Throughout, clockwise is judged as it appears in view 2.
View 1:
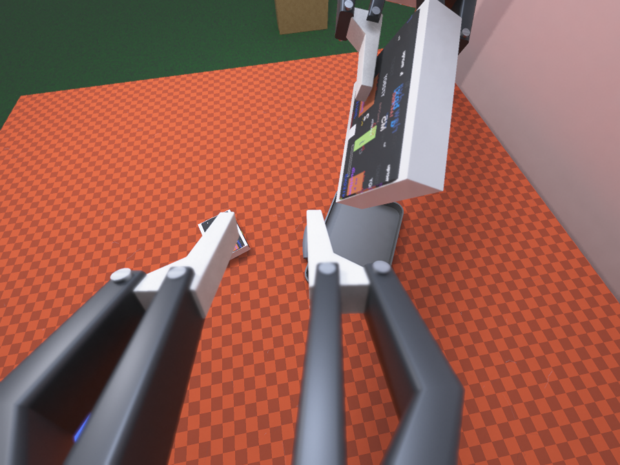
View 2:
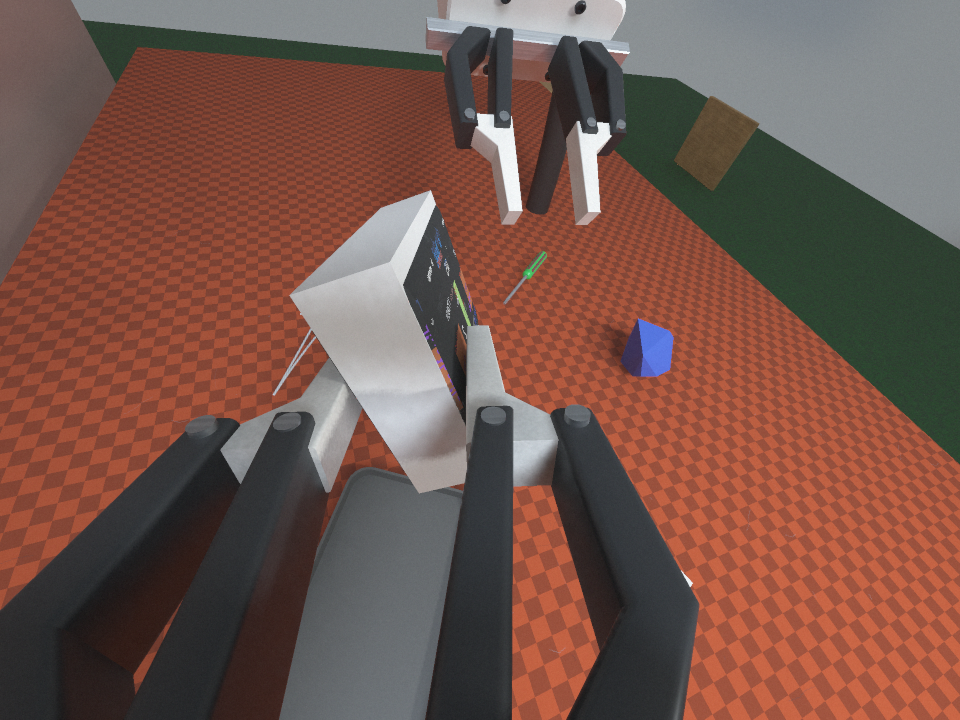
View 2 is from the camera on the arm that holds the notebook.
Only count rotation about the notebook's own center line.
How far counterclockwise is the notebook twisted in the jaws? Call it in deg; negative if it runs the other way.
16.6

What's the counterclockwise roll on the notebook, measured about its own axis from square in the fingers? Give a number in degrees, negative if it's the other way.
16.6
